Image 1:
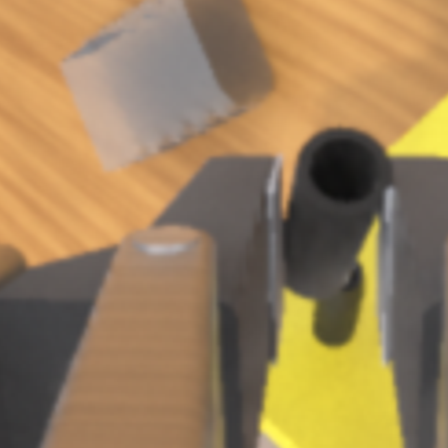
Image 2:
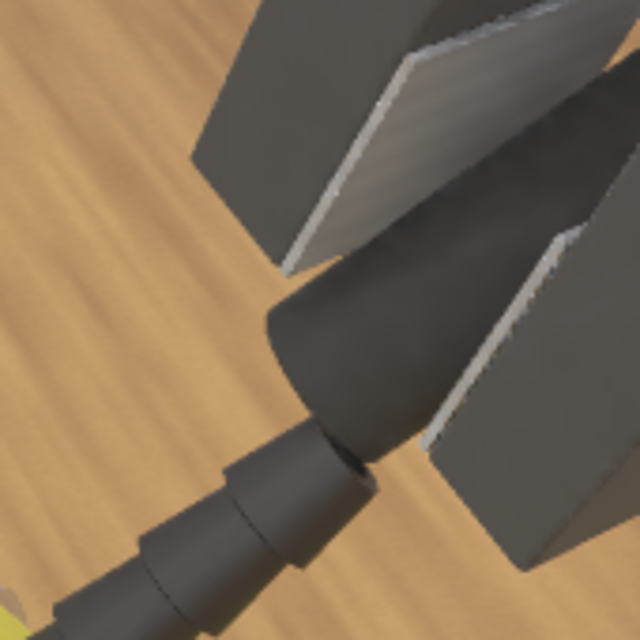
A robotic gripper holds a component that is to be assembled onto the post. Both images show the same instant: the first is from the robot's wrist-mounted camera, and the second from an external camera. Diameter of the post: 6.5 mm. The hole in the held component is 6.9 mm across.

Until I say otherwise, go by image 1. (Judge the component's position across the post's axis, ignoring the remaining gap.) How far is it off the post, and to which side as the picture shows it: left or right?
3.8 mm to the left

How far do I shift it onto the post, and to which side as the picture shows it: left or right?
3.8 mm to the right

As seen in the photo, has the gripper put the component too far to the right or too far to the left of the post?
It has put it too far to the left.

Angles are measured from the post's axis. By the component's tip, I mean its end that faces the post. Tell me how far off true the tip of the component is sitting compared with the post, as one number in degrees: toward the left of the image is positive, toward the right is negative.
4.6°

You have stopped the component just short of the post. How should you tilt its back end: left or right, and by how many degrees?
Left, 4.6°
